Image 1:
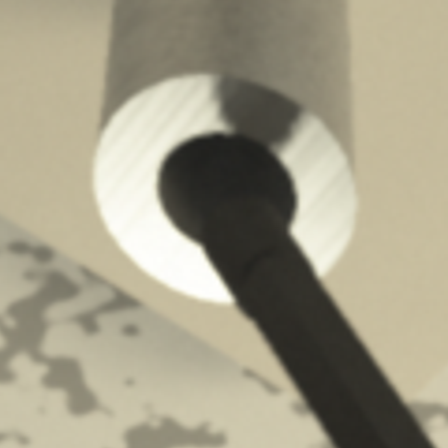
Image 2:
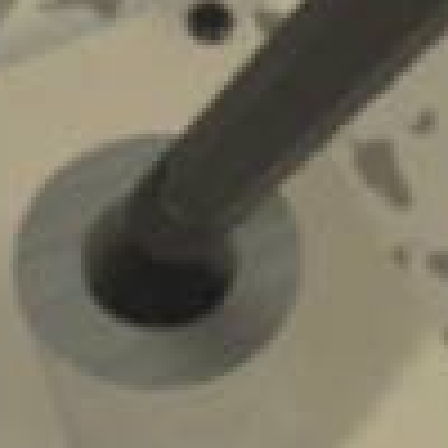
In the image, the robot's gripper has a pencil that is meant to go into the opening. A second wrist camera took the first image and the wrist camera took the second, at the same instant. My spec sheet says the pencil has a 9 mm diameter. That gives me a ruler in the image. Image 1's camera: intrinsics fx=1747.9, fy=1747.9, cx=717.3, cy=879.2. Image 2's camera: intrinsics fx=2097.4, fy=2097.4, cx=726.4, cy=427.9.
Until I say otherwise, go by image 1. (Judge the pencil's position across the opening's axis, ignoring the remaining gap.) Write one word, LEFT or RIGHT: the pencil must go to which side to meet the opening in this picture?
LEFT
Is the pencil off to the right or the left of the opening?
It's off to the right.
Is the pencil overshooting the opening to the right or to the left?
right
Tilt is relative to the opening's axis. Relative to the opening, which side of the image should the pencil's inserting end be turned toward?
Right
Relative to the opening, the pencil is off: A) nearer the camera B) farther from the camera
A
